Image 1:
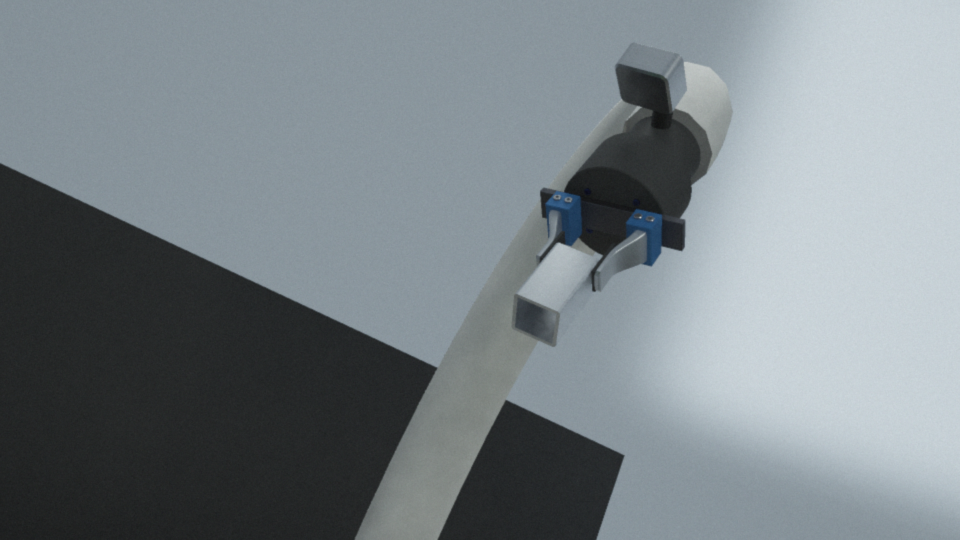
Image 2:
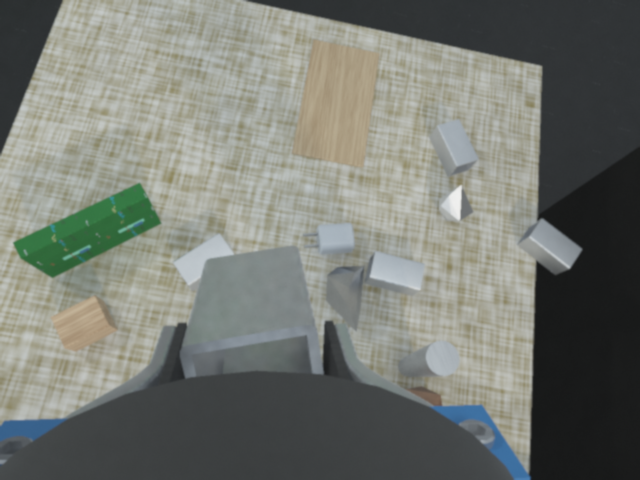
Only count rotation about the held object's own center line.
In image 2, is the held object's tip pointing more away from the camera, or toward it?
away
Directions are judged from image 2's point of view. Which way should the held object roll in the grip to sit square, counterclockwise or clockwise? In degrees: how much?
10° clockwise
